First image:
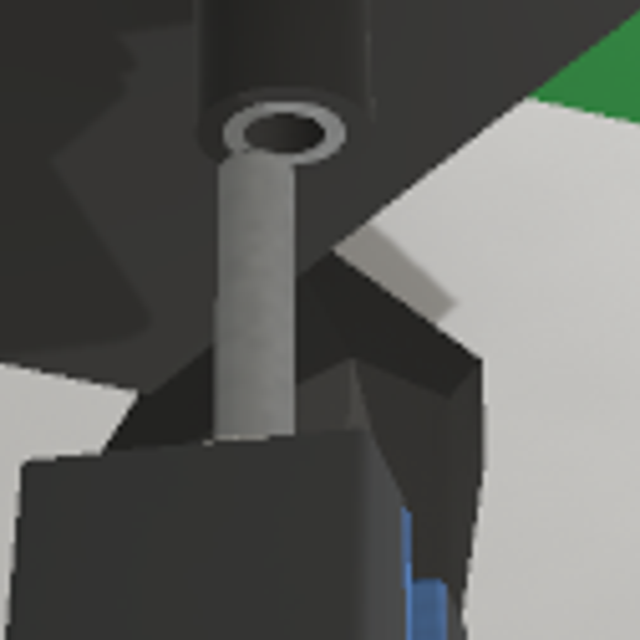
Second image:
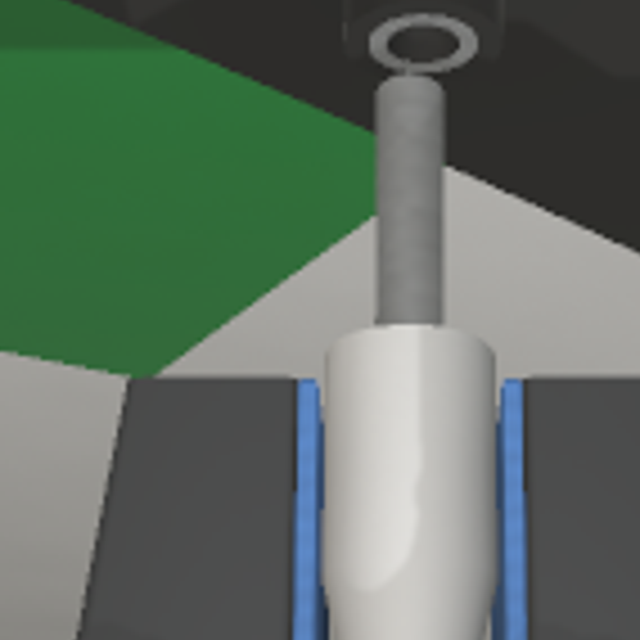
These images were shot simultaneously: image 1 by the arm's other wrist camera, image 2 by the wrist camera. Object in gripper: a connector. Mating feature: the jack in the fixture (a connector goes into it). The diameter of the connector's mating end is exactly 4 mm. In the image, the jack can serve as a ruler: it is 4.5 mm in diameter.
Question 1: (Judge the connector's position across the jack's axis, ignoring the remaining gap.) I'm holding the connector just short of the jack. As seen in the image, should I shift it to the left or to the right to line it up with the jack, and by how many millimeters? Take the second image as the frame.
To the right, 0.8 mm

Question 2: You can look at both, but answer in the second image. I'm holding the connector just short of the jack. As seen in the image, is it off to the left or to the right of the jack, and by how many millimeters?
To the left, 0.8 mm

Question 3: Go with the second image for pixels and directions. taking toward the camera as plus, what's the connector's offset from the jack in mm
-1.4 mm
